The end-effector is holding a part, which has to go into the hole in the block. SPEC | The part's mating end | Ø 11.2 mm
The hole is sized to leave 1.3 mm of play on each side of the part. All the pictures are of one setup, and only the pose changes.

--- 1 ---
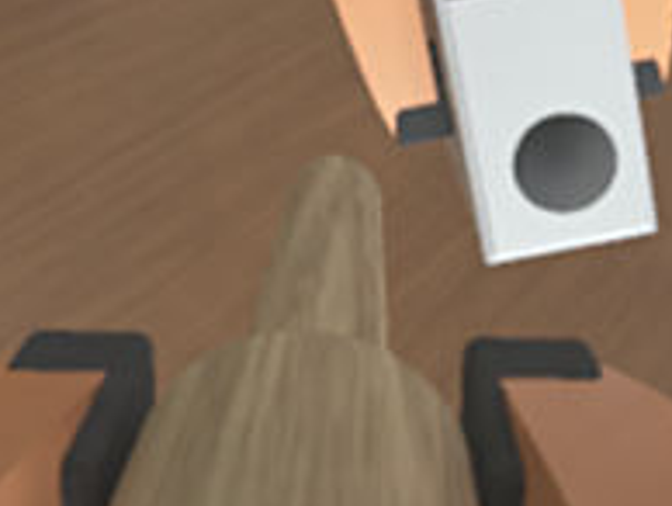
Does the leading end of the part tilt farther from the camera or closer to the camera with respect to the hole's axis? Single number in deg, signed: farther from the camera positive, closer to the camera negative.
1
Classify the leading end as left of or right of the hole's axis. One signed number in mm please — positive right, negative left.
-29
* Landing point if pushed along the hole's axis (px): (336, 175)

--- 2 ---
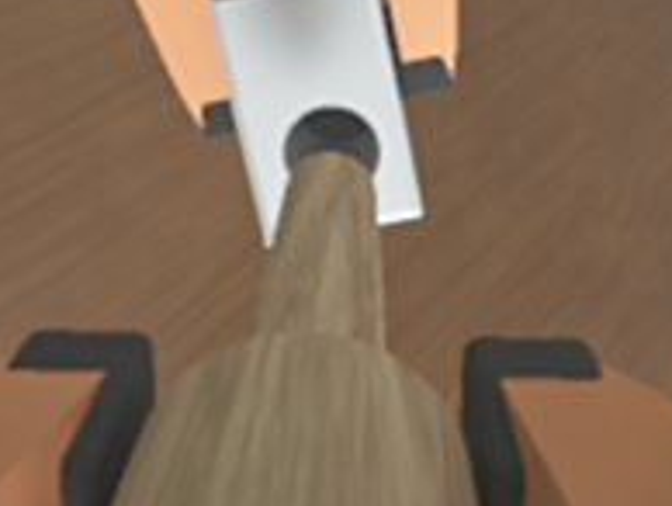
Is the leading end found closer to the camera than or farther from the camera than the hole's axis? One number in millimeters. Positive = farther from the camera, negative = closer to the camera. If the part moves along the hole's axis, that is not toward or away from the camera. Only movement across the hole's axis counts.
0
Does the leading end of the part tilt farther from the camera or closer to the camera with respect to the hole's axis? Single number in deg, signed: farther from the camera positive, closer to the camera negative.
0
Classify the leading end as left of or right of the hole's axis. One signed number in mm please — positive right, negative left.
0
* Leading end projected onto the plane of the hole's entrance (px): (334, 152)

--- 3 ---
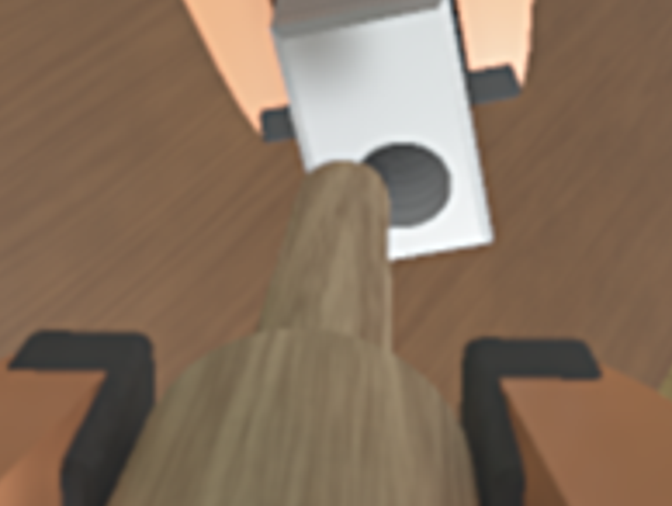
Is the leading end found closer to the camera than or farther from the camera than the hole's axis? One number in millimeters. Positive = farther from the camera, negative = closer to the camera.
-6
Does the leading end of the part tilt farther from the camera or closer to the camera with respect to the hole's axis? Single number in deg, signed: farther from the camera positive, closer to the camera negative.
13
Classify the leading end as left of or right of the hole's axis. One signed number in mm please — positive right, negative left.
-8
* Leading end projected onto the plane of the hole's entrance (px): (345, 151)
